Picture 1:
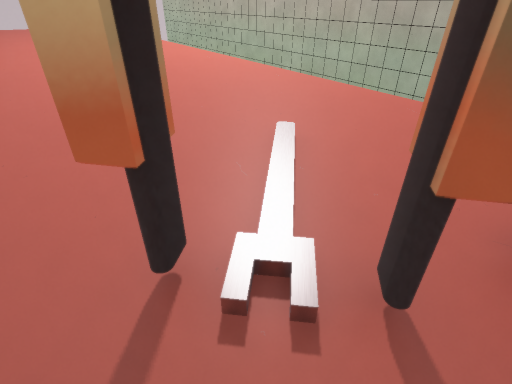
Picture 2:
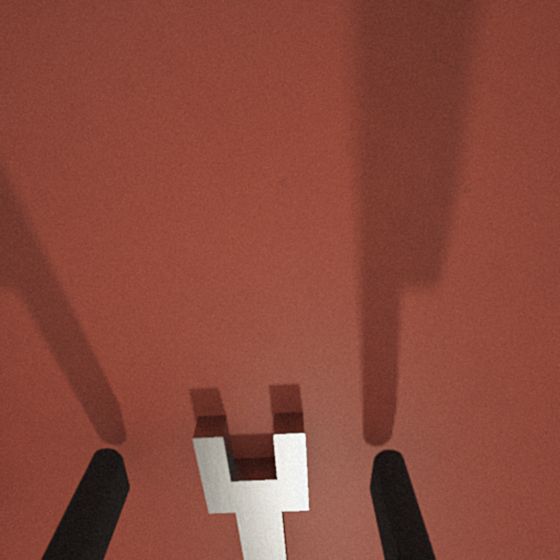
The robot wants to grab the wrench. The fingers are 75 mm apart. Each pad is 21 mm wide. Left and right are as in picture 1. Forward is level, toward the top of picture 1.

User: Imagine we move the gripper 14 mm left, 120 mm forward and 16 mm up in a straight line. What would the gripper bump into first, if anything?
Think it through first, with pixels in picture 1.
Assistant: Path of the gripper's tip: (275, 270) to (246, 120)
Height above the table: 8 mm to 25 mm
Nothing is in the way.
Answer: Nothing
